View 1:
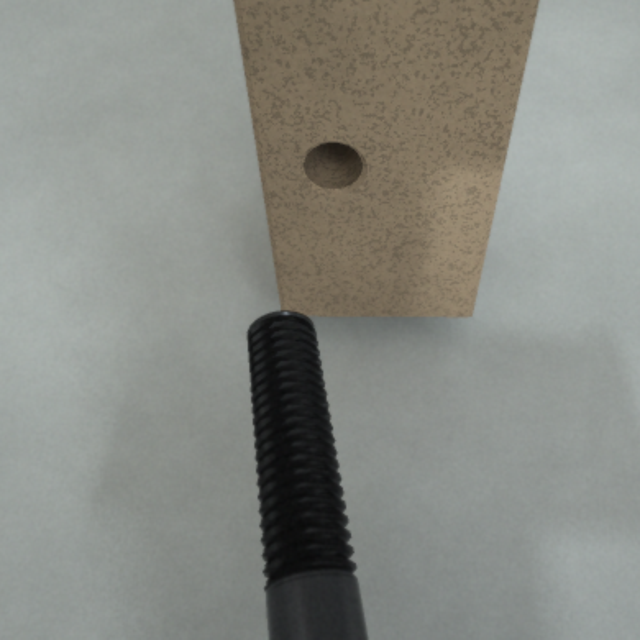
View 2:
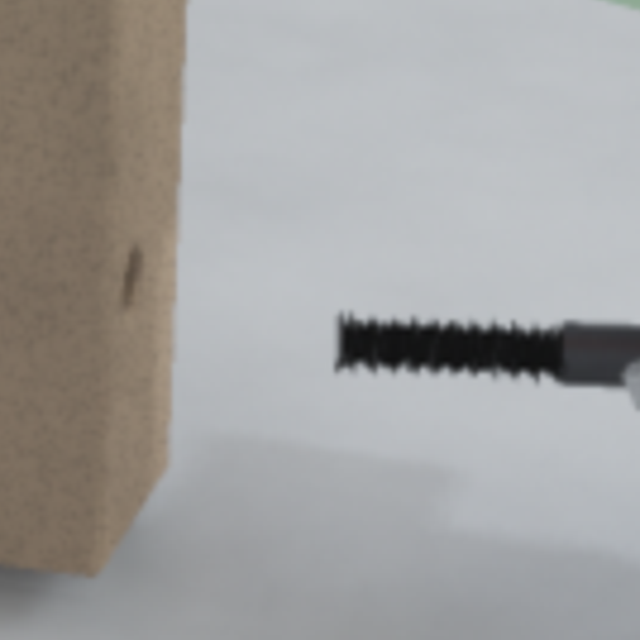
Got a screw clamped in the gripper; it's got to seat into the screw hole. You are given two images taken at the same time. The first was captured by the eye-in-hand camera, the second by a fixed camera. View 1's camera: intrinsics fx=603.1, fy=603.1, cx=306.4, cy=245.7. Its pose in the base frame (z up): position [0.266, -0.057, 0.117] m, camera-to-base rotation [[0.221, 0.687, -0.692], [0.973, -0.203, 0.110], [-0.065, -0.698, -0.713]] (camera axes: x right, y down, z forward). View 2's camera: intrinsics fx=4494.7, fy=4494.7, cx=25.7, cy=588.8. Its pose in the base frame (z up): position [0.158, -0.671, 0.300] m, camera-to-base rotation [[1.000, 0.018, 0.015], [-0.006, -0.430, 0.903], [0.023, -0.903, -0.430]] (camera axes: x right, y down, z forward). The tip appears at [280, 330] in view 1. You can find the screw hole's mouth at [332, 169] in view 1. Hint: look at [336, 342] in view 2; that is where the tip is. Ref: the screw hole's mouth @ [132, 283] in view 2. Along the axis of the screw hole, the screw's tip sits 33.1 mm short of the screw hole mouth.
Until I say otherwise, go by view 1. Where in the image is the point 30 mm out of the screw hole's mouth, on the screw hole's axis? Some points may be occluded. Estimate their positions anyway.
[326, 302]

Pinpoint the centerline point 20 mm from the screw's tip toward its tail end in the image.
[297, 464]

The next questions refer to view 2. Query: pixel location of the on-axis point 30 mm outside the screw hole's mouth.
[326, 308]

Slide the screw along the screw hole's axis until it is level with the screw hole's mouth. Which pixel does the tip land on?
[121, 315]

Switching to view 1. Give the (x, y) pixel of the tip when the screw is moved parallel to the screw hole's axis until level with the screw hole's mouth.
[297, 181]

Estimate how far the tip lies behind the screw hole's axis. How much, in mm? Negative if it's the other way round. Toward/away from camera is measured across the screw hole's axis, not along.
3

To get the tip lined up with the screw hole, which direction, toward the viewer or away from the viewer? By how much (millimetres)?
toward, 3 mm

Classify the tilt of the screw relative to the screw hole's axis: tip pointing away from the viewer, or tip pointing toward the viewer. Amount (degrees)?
away, 2 degrees
